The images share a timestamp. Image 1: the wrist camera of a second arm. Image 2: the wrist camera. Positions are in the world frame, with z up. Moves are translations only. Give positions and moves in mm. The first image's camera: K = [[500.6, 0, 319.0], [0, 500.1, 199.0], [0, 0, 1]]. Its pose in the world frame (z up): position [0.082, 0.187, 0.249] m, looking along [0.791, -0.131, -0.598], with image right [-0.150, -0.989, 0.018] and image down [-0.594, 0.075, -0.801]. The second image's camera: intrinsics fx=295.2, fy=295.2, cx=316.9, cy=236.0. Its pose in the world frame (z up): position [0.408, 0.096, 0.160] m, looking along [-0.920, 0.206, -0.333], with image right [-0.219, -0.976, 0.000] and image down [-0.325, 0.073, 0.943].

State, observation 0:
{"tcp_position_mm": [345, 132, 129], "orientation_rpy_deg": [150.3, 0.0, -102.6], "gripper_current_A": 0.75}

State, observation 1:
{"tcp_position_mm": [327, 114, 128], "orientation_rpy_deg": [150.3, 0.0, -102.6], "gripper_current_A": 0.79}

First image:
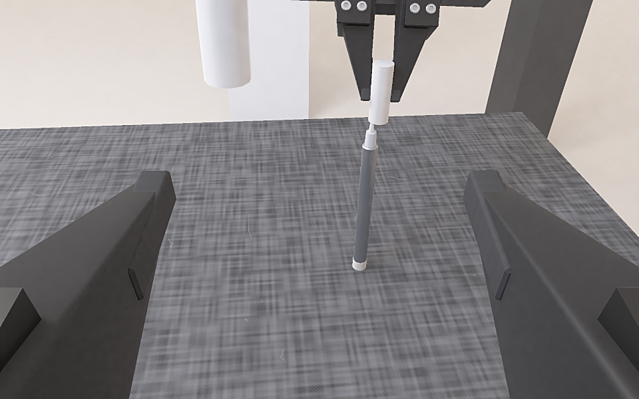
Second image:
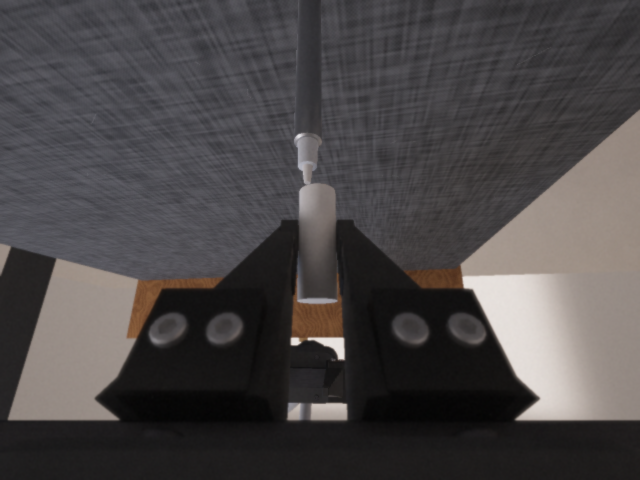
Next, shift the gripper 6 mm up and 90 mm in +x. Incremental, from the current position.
[90, 0, 6]
